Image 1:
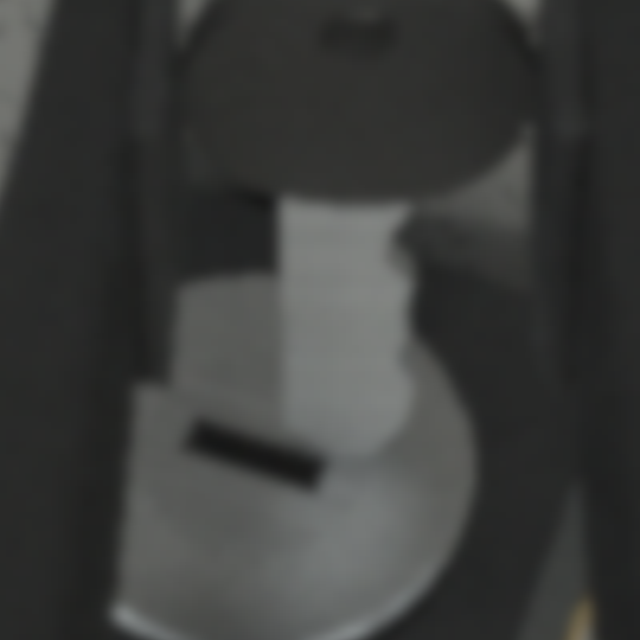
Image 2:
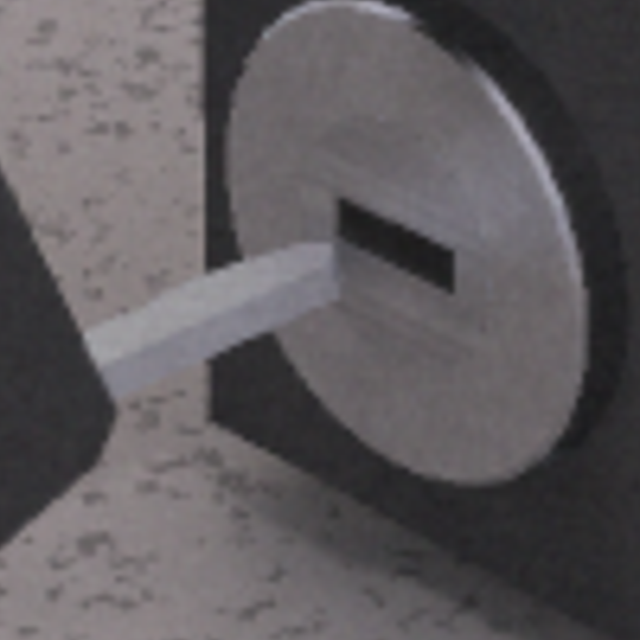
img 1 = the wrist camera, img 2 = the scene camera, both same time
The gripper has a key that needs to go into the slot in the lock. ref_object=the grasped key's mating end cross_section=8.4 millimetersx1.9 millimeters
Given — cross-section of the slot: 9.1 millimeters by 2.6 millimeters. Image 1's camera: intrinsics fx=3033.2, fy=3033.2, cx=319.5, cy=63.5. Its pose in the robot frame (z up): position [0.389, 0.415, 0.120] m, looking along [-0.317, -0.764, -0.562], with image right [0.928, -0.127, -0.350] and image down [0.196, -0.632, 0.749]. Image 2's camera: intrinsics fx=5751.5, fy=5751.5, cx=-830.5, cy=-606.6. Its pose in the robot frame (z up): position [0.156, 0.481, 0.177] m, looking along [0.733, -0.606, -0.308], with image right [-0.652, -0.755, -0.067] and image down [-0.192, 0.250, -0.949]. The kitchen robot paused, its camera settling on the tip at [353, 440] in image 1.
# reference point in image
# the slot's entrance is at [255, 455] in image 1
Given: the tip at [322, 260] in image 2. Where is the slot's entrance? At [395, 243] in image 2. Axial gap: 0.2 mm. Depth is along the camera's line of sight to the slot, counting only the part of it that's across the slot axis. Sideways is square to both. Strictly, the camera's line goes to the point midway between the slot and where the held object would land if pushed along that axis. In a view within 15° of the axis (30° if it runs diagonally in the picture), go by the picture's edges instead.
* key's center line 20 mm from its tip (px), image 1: [355, 255]
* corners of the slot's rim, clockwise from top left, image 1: [195, 415], [330, 460], [315, 495], [179, 449]
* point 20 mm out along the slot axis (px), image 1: [251, 280]
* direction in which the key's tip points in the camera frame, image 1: [0.00, 0.62, 0.78]
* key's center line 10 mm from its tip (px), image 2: [187, 321]
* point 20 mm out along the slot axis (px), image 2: [112, 356]
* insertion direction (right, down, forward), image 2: [0.84, -0.22, 0.49]
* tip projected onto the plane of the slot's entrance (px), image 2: [325, 259]
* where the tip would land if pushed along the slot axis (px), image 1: [353, 442]
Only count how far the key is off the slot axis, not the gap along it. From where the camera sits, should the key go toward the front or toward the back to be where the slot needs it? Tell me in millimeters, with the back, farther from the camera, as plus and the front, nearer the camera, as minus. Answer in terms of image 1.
-1.0 mm
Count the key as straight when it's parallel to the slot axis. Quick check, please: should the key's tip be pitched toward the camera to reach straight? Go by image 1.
No
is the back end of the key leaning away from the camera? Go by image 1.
yes
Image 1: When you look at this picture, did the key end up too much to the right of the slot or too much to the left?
right
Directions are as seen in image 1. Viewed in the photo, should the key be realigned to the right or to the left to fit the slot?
Left
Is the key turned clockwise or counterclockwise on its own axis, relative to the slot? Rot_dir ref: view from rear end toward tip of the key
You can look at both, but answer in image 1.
counterclockwise
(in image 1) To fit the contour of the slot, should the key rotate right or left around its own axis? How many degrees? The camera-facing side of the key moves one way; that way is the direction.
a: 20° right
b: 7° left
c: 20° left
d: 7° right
c
